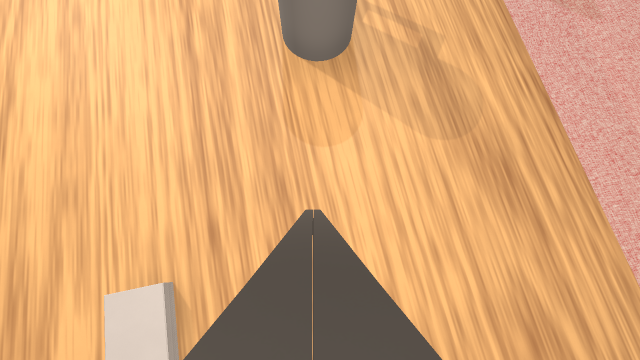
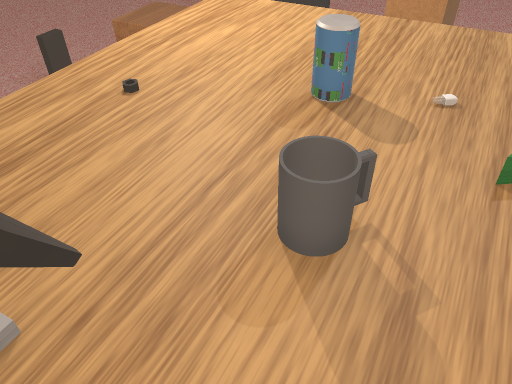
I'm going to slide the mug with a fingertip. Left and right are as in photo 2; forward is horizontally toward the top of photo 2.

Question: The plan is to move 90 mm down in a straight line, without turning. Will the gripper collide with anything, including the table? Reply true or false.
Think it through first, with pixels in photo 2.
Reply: Path of the gripper's tip: [76, 258] to [114, 347]
Height above the table: 162 mm to 71 mm
Nothing is in the way.
Answer: false
